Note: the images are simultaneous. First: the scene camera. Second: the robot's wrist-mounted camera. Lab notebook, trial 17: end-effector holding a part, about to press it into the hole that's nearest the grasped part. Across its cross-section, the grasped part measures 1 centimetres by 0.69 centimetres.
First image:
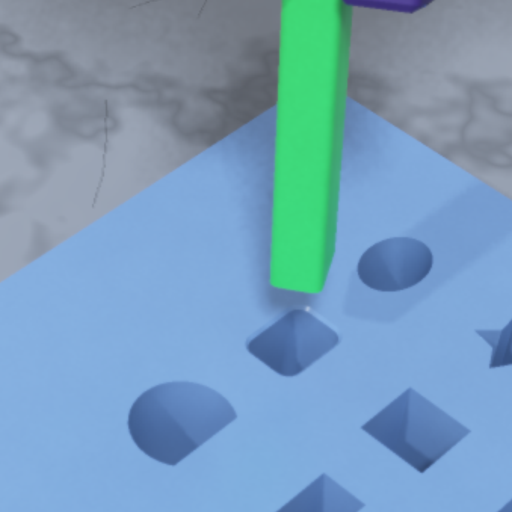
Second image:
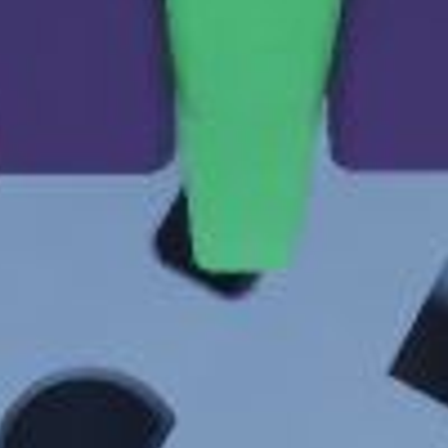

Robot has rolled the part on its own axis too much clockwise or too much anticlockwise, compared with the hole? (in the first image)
anticlockwise
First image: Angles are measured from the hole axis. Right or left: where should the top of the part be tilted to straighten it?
right
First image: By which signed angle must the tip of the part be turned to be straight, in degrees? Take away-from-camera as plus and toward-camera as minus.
+5°
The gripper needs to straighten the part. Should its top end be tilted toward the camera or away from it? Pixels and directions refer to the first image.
toward
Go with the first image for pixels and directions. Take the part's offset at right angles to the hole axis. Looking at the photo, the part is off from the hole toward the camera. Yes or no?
Yes
